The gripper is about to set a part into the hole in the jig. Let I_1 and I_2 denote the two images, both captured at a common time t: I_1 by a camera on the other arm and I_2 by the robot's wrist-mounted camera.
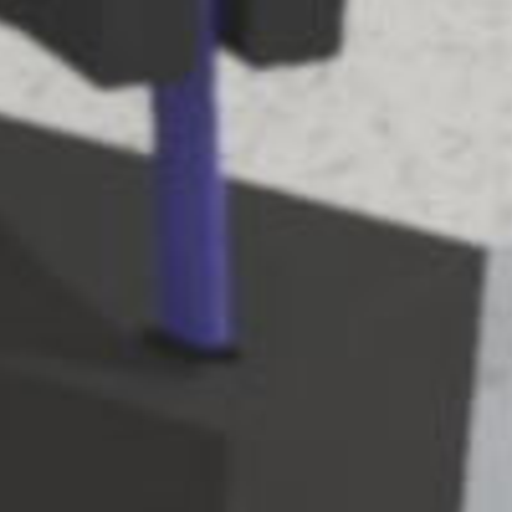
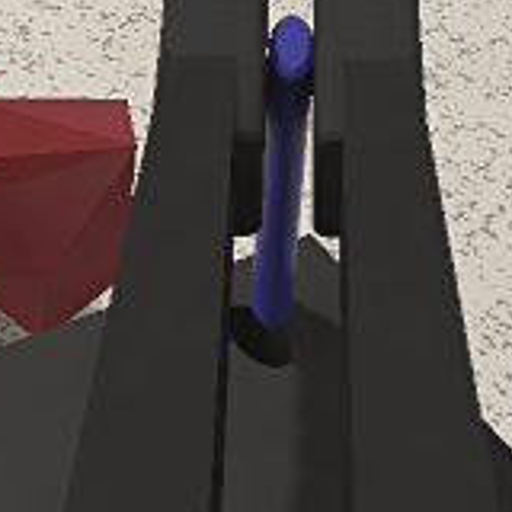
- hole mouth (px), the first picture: (188, 346)
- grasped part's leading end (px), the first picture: (192, 334)
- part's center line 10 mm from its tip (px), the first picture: (187, 208)
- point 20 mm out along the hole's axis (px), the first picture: (199, 97)
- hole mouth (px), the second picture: (258, 335)
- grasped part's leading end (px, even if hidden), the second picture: (271, 299)
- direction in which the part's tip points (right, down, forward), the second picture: [-0.05, 0.73, 0.68]
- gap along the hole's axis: 2.3 mm
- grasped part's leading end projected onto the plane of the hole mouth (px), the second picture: (271, 317)
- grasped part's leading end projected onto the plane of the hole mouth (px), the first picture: (191, 361)

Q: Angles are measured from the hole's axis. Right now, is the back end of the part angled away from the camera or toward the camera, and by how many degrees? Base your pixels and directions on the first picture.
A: Away from the camera, 2 degrees

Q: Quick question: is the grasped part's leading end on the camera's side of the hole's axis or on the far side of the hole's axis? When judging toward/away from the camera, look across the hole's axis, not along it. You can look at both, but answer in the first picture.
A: camera's side

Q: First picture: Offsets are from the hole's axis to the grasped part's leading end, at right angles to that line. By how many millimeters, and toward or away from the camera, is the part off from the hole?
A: 2.7 mm toward the camera.

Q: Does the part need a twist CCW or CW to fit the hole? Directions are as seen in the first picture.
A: It needs a 31° twist CCW.

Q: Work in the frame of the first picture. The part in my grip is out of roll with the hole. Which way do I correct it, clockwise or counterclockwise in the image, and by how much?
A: Counterclockwise, by 31°.

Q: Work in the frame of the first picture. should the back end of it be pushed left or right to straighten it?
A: right

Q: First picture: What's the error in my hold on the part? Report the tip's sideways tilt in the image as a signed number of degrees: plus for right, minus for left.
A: 4°

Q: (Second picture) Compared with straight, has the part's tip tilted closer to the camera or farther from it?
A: Farther from the camera.
